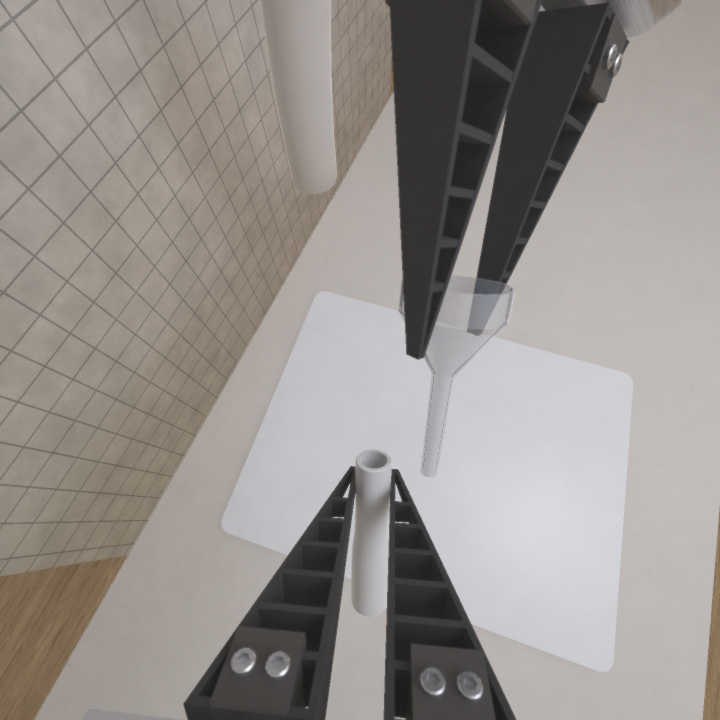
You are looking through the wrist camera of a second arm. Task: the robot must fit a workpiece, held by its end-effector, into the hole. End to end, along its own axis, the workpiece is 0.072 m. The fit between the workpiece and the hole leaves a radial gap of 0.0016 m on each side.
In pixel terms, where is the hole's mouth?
[373, 459]
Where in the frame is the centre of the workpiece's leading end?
[428, 472]
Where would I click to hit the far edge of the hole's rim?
[375, 451]
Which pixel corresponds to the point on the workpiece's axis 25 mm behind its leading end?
[437, 414]
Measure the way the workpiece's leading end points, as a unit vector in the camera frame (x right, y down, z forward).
[-0.06, 0.93, 0.36]
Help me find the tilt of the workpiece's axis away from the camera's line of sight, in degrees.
54
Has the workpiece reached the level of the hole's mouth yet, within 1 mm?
Yes
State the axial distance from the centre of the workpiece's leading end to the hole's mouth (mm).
0.3
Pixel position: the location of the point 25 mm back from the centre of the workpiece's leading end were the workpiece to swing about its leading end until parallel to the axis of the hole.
[434, 415]
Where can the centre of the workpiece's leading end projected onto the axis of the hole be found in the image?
[373, 459]
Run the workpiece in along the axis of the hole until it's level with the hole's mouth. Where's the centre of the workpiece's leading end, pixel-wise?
[428, 472]
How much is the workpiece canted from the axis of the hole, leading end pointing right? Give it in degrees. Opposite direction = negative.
-3
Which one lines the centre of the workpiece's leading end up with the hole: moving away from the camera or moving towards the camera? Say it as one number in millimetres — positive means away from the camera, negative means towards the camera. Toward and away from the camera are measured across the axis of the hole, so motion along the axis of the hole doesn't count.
5.0
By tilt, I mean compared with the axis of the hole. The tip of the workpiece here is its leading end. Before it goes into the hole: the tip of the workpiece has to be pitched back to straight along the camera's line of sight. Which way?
Away from the lens
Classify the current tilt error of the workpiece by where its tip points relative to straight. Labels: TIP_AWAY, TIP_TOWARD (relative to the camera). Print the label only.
TIP_TOWARD
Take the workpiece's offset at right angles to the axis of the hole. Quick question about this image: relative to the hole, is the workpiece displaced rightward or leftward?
It's displaced rightward.
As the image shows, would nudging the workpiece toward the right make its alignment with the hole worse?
Yes
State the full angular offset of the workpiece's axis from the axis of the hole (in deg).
3
